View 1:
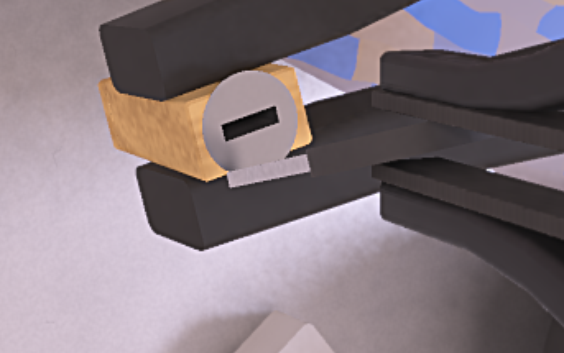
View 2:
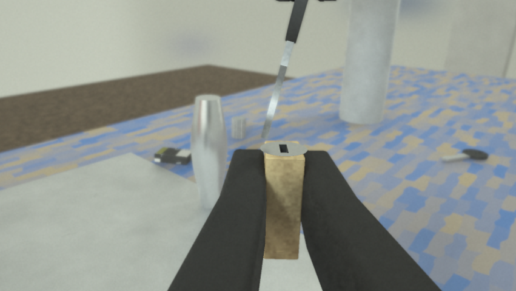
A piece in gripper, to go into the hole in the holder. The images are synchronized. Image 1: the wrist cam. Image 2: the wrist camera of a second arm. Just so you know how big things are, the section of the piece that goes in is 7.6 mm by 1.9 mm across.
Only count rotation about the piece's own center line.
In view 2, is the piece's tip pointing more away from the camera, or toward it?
away

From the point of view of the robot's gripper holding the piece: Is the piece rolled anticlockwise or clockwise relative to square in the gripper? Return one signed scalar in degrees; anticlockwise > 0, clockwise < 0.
+7

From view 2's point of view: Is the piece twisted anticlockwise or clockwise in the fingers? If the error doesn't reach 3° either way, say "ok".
anticlockwise
